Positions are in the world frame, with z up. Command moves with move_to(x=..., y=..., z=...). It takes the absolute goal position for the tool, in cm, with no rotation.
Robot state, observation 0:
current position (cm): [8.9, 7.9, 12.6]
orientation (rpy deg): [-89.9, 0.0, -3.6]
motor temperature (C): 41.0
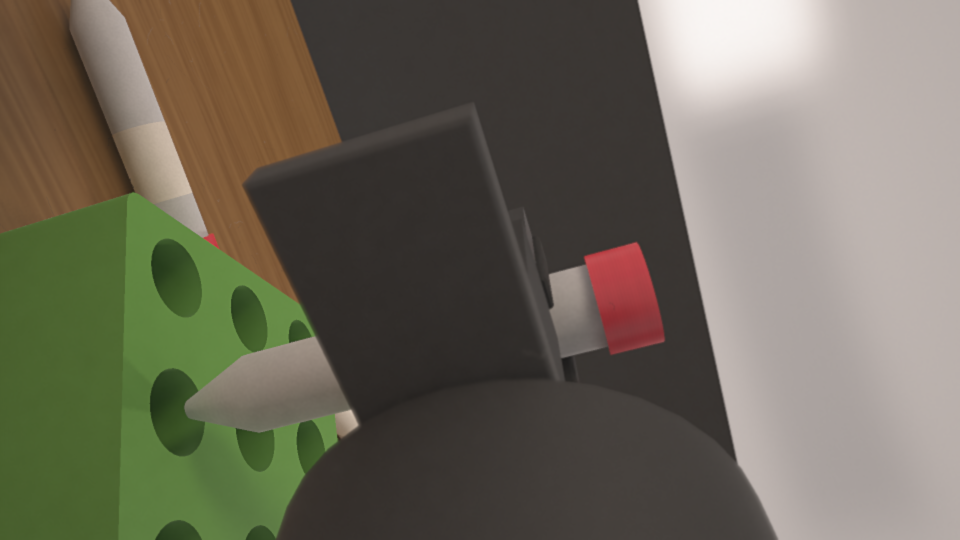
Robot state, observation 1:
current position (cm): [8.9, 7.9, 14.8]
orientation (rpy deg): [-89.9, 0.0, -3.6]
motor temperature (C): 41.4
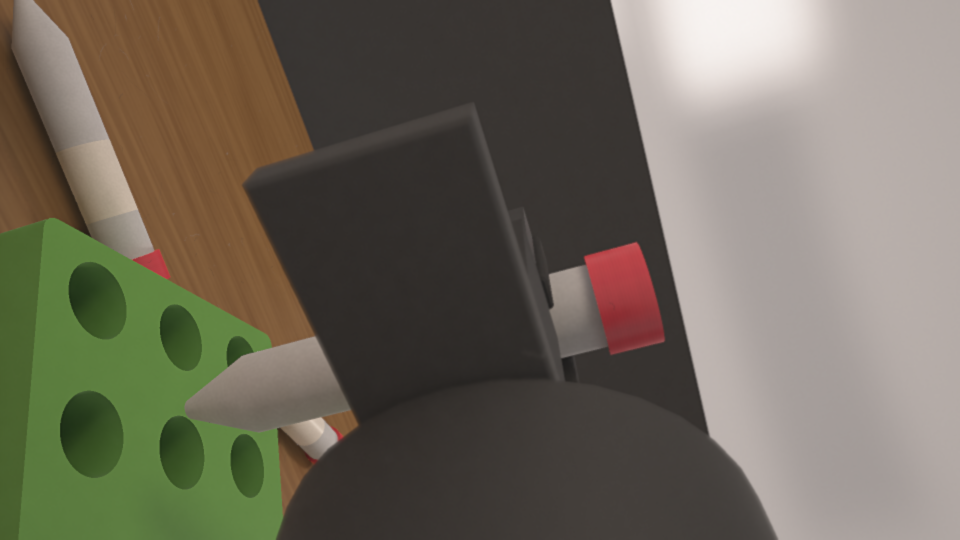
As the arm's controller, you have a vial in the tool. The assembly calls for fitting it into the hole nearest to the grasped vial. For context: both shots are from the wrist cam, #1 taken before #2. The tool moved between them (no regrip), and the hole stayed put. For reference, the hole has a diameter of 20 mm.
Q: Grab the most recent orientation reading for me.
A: [-89.9, 0.0, -3.6]

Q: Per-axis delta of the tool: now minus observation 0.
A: [0.0, 0.0, 2.2]

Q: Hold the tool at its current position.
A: move_to(x=8.9, y=7.9, z=14.8)

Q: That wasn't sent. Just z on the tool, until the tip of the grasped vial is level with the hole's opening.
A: move_to(x=8.9, y=7.9, z=12.3)
